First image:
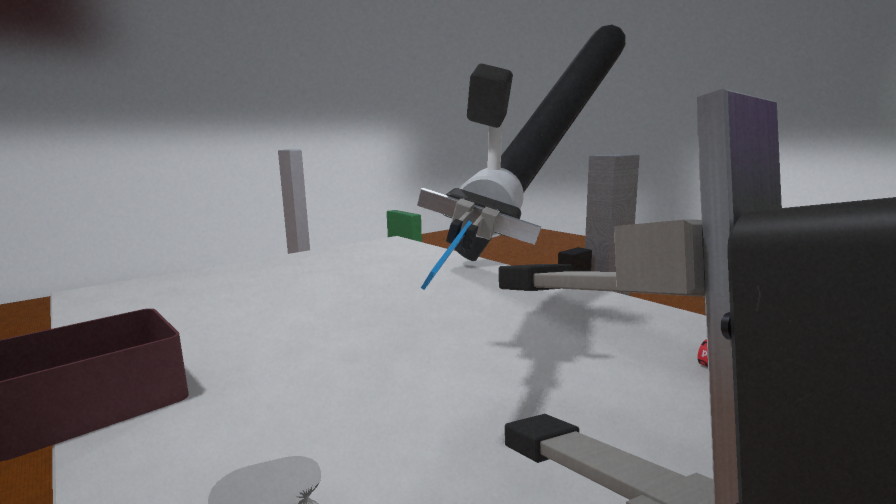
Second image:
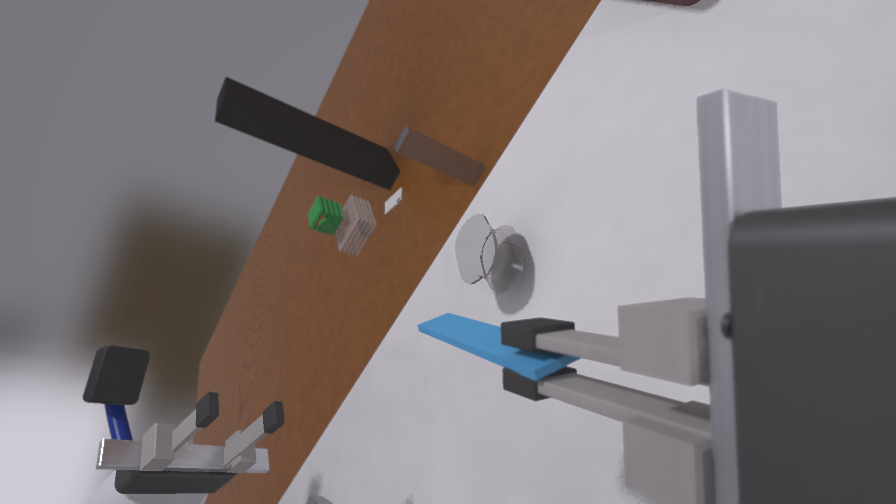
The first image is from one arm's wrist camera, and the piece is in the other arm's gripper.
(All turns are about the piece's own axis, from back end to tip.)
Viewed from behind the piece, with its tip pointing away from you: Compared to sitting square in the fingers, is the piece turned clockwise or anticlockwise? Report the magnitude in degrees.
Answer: anticlockwise, 16°
